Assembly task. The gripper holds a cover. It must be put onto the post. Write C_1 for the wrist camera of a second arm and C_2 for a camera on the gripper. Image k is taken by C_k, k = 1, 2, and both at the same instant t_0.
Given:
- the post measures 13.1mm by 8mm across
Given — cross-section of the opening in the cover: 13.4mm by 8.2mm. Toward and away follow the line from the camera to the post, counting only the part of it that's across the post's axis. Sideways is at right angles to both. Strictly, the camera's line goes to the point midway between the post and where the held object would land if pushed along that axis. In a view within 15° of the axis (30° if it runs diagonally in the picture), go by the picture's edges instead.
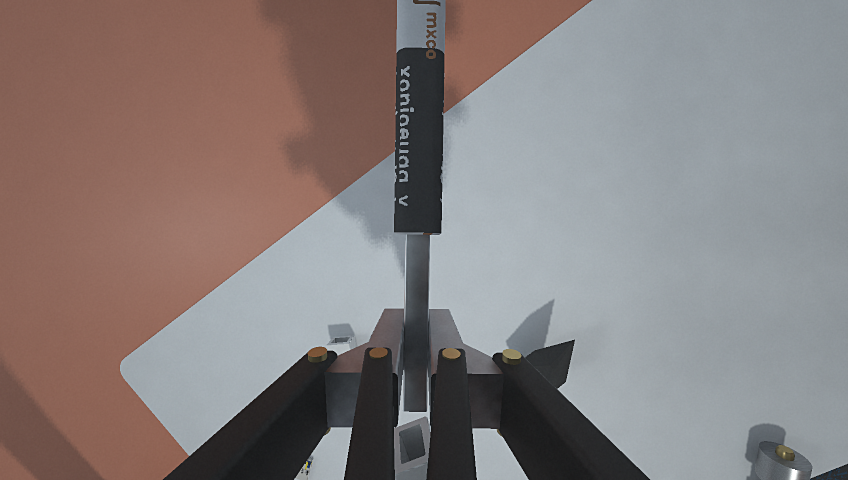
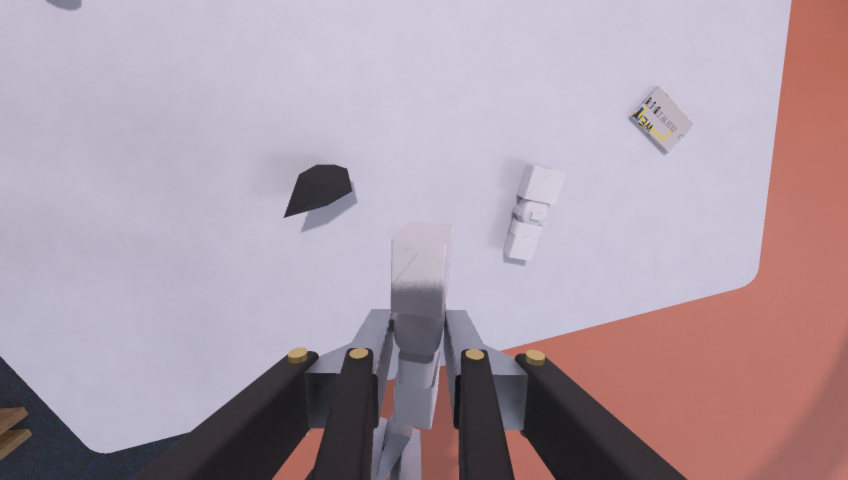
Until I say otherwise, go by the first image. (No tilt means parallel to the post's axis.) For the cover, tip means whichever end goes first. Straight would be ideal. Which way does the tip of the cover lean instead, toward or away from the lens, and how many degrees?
Toward the lens, 9°

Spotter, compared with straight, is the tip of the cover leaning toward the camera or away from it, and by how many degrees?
Toward the camera, 9°

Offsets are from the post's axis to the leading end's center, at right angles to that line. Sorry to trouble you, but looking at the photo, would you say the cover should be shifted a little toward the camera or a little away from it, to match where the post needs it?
away

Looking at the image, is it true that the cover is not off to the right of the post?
Yes

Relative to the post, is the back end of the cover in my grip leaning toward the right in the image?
Yes
